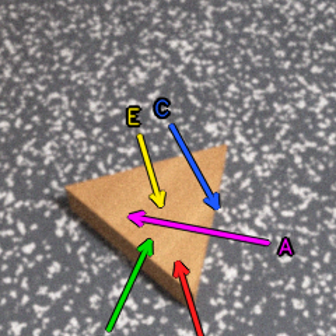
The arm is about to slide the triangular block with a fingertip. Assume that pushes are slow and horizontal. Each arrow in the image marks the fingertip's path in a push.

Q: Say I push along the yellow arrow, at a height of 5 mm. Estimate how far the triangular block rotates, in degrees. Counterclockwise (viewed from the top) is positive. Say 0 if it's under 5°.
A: 0
